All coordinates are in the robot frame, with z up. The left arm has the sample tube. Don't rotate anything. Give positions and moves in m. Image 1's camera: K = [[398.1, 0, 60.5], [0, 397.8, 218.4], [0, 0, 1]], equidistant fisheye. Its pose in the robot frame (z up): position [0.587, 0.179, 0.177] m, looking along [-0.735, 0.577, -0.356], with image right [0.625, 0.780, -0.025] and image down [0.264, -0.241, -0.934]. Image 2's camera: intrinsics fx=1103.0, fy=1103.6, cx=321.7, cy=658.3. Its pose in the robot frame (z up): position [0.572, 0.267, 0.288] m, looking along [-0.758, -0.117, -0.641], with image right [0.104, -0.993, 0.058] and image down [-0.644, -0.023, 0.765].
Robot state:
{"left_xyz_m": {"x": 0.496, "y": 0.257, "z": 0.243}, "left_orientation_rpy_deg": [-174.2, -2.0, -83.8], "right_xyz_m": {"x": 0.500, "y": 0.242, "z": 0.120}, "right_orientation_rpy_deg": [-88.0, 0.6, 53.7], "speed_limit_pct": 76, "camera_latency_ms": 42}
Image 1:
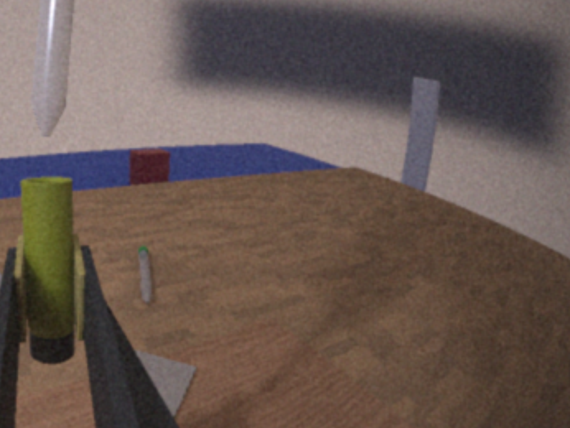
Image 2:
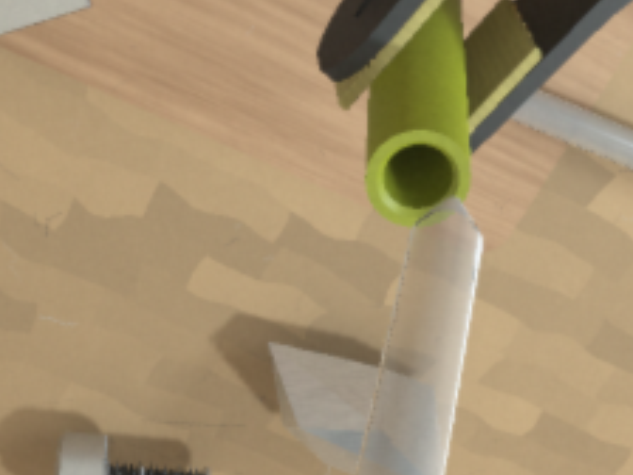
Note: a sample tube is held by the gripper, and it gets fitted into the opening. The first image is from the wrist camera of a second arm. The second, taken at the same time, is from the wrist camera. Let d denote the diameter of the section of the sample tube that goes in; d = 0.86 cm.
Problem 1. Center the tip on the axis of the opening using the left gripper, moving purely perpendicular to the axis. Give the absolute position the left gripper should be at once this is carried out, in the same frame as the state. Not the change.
{"x": 0.491, "y": 0.260, "z": 0.242}

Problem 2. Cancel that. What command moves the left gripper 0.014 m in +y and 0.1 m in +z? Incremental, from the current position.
{"x": 0.000, "y": 0.014, "z": 0.100}
